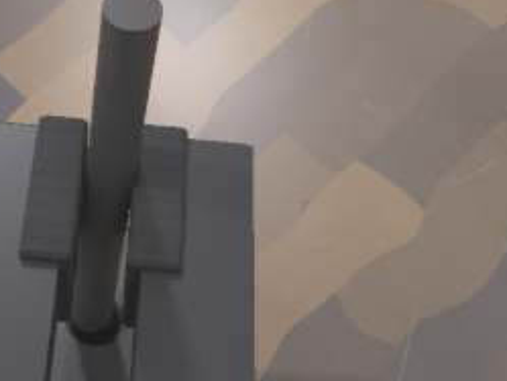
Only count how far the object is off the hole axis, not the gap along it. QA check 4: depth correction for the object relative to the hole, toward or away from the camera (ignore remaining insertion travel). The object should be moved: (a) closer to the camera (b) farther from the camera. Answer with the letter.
a
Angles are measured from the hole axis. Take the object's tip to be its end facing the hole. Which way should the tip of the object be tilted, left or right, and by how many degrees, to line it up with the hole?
Right, 3 degrees
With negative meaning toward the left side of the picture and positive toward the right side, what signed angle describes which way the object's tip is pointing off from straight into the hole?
-3°
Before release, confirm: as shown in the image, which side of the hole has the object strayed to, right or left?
Left
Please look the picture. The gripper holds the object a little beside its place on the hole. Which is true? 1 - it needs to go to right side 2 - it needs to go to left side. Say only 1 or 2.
1
